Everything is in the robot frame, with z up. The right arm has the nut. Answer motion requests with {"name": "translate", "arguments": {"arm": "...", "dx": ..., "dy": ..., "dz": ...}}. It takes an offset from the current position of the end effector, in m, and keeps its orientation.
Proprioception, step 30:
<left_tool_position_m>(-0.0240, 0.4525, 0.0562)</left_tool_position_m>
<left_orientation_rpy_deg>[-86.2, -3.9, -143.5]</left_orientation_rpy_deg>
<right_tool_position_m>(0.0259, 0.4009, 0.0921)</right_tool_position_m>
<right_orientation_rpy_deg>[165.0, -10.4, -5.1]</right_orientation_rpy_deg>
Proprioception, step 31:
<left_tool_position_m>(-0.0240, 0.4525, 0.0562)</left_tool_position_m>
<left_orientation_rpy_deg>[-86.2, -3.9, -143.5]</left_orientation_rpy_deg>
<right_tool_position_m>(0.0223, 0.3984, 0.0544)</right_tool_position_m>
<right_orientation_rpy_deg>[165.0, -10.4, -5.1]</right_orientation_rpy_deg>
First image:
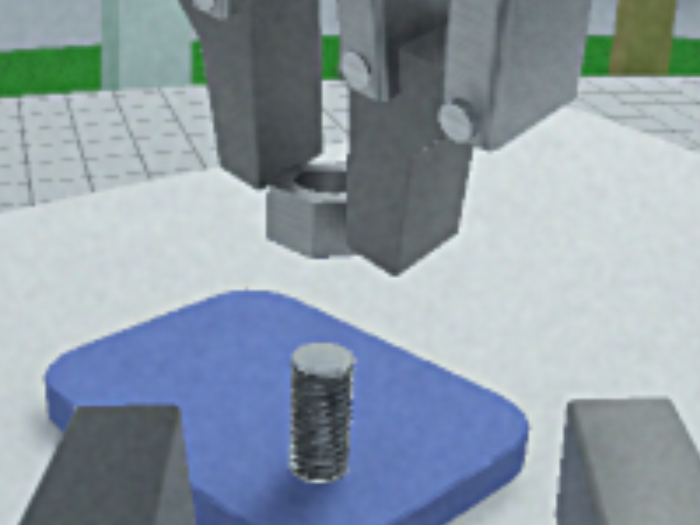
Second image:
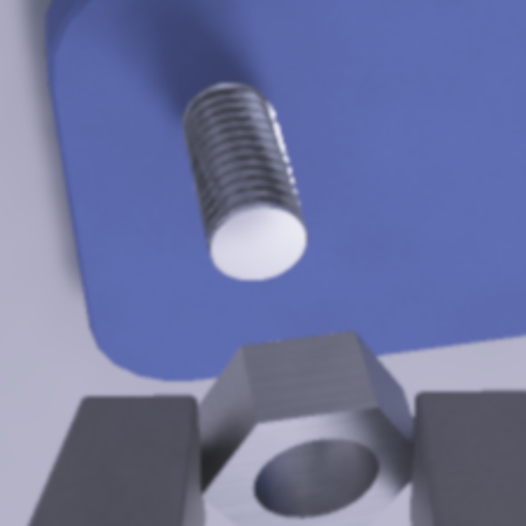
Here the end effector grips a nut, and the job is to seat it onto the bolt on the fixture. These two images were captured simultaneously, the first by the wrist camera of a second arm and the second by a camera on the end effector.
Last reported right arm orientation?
[165.0, -10.4, -5.1]
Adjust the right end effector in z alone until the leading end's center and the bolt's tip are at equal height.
{"name": "translate", "arguments": {"arm": "right", "dx": 0.0000, "dy": 0.0000, "dz": -0.0198}}
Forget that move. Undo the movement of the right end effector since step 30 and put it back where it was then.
{"name": "translate", "arguments": {"arm": "right", "dx": 0.0036, "dy": 0.0025, "dz": 0.0377}}
